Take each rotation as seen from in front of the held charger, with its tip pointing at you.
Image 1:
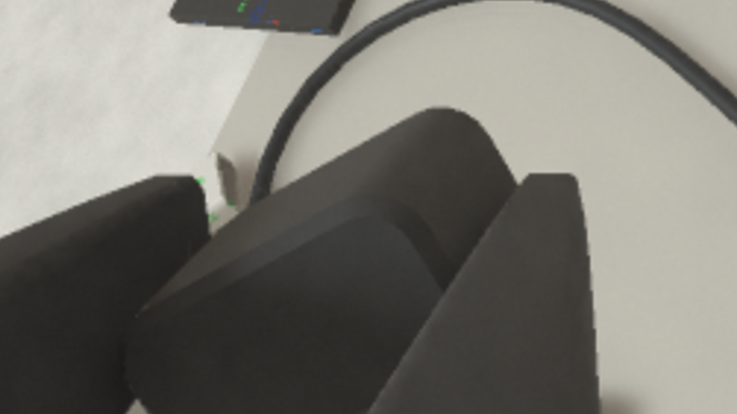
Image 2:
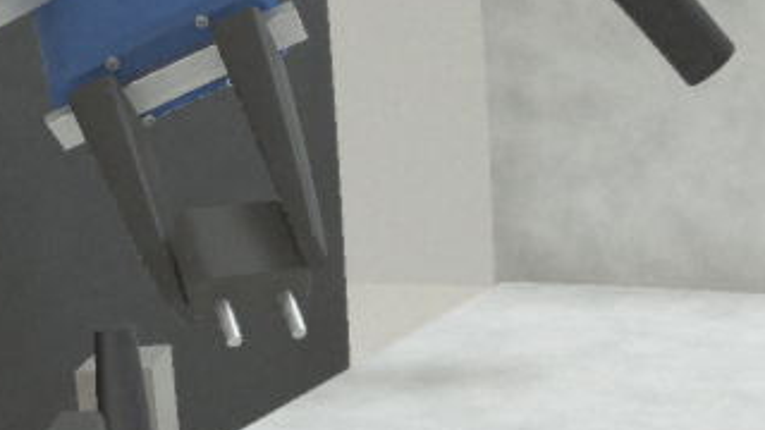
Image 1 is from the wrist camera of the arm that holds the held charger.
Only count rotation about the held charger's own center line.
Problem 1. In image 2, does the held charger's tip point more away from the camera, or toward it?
toward
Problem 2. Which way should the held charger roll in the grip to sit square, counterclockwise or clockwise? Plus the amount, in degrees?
counterclockwise, 27.3 degrees
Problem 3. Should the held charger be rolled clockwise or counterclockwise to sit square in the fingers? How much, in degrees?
counterclockwise, 27.3 degrees
